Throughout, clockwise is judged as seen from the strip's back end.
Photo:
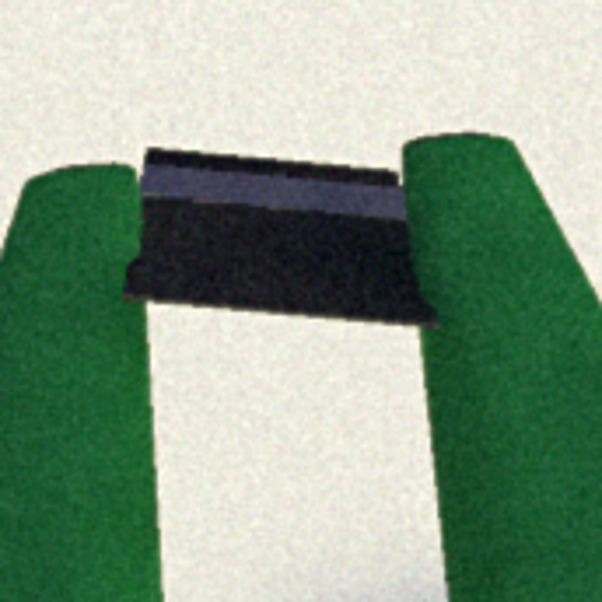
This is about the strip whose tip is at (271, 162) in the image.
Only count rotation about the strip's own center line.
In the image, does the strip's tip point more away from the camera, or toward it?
away
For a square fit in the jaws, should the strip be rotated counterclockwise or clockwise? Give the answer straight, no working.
counterclockwise
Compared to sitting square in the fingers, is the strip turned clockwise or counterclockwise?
clockwise
